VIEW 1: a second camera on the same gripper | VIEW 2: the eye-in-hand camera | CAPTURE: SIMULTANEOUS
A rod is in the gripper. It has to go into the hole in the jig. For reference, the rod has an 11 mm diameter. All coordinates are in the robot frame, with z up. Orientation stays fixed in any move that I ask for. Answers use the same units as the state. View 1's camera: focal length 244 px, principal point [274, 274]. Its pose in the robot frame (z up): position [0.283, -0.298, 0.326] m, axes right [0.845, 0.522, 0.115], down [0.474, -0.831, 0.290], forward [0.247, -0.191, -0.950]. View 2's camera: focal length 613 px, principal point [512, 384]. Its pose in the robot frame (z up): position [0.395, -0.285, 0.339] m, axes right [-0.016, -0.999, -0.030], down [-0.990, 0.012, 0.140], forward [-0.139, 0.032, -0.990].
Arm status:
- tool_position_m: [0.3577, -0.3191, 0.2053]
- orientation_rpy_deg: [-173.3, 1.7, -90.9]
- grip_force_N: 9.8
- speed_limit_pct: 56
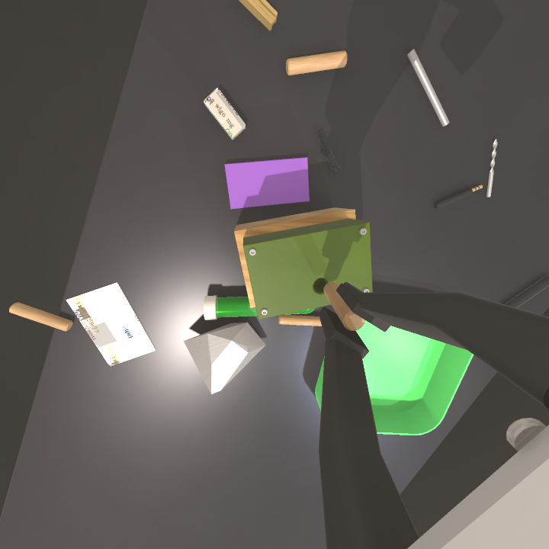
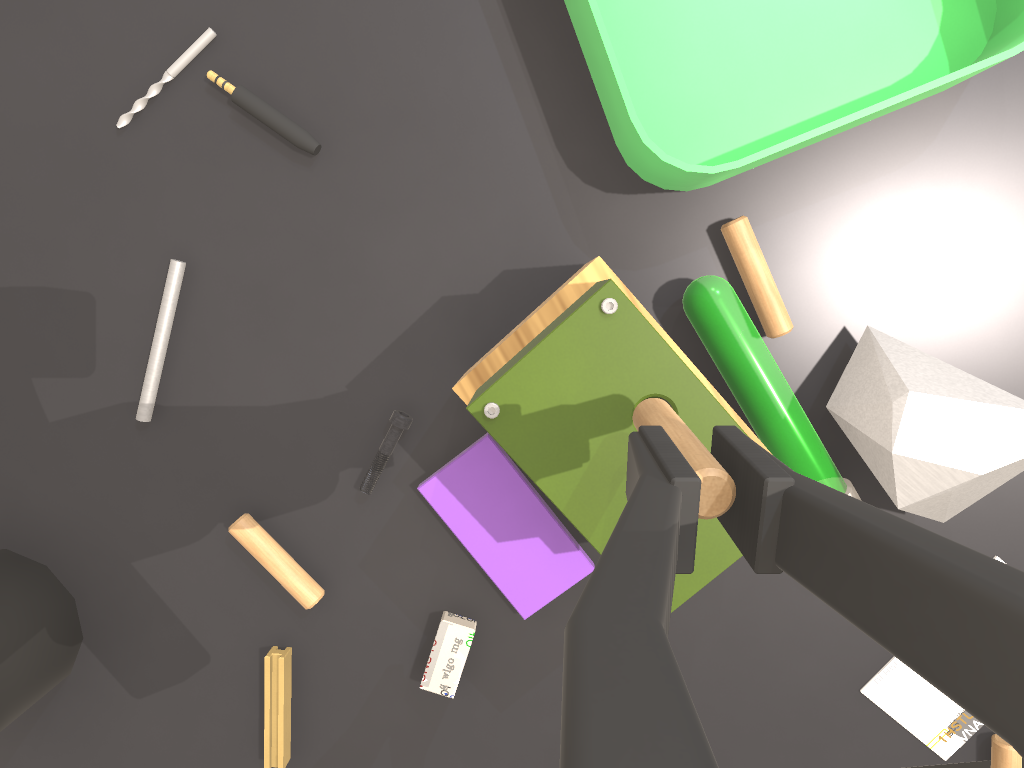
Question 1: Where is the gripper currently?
[0.3577, -0.3191, 0.2053]
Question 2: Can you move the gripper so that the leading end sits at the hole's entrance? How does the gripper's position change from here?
[-0.0024, -0.0030, -0.0104]
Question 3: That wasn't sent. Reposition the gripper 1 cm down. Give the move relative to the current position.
[0.0000, 0.0000, -0.0100]
